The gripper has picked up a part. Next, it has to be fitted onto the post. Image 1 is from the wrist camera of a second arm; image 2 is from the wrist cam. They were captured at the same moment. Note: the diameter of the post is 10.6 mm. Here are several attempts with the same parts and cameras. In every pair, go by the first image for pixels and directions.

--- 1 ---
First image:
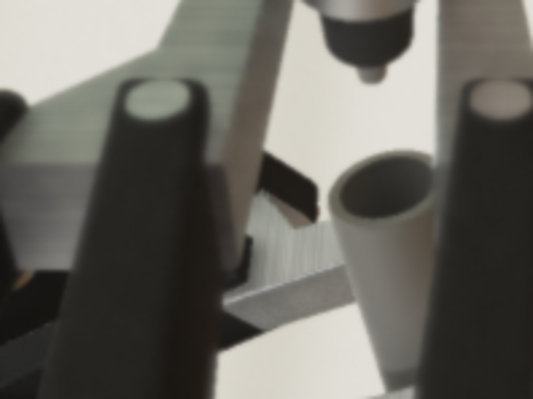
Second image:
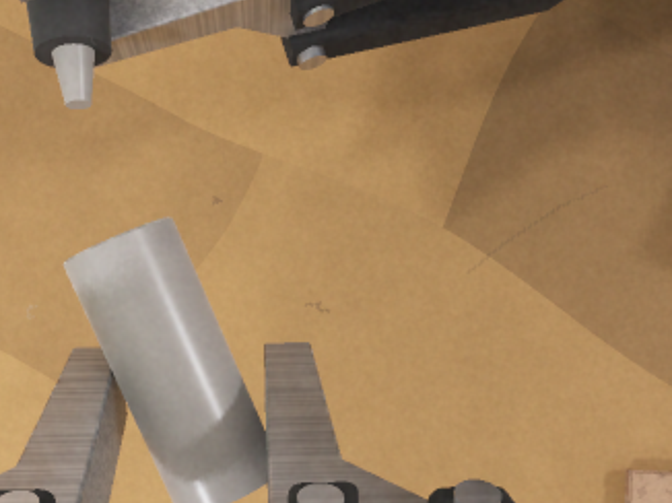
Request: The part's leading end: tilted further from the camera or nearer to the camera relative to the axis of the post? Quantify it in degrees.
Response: 19 deg further
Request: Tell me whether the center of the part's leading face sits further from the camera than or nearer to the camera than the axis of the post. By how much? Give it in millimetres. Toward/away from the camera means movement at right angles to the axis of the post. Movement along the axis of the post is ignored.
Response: 3 mm nearer
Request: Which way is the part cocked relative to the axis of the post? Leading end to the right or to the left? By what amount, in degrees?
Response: 9 deg left
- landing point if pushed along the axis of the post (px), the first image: (380,95)
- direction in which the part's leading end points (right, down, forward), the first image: [-0.19, -0.86, -0.47]

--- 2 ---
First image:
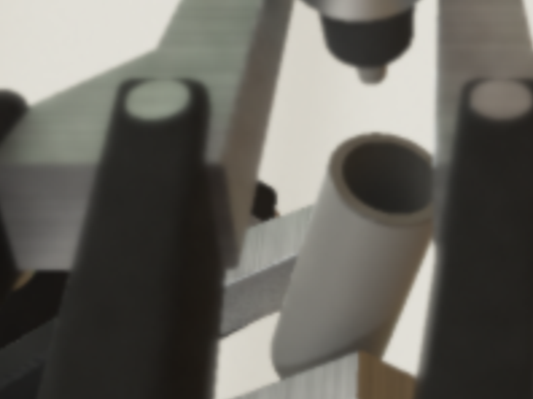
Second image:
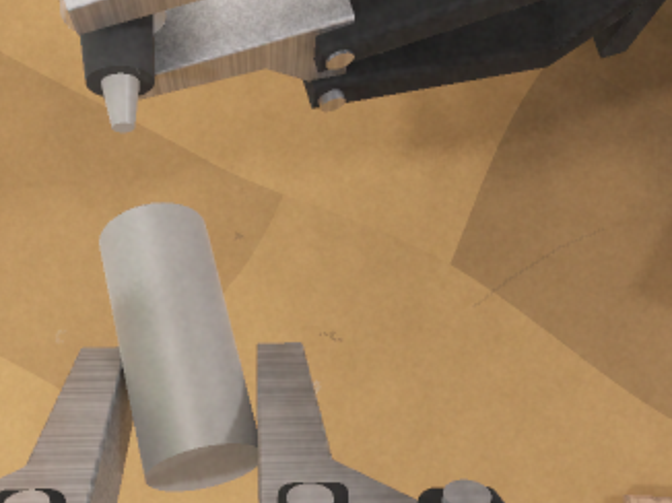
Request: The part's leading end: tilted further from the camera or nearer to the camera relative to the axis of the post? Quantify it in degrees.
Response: 7 deg further
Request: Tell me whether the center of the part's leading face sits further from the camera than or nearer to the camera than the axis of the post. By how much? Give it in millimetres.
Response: 3 mm nearer
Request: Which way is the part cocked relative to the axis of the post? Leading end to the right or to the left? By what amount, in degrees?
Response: 17 deg right
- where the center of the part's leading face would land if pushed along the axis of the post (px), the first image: (384,94)
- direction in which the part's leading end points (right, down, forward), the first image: [0.28, -0.77, -0.57]

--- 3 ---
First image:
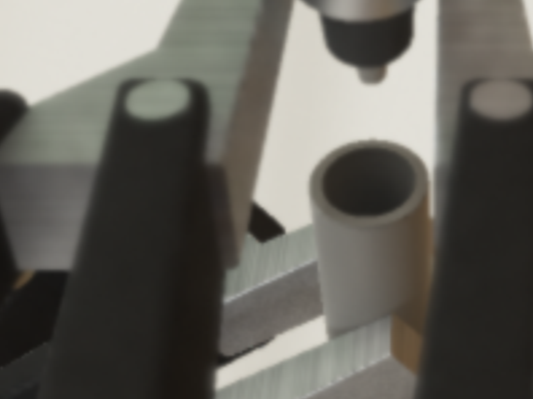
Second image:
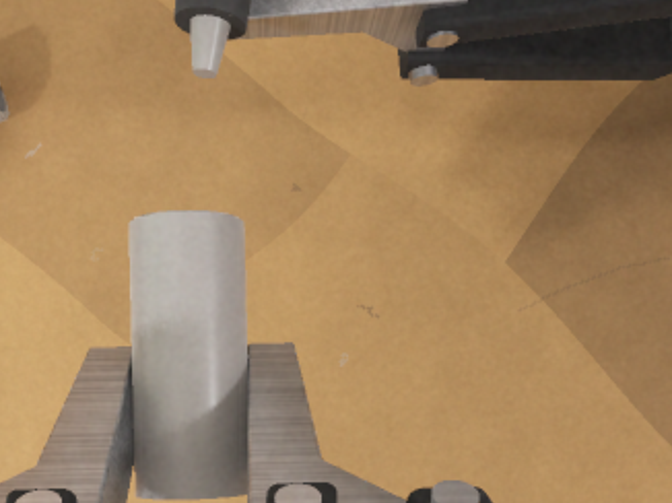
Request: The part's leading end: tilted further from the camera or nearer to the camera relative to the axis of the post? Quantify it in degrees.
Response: 8 deg further
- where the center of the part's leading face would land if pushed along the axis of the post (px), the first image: (359,75)
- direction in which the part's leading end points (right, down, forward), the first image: [-0.01, -0.79, -0.61]
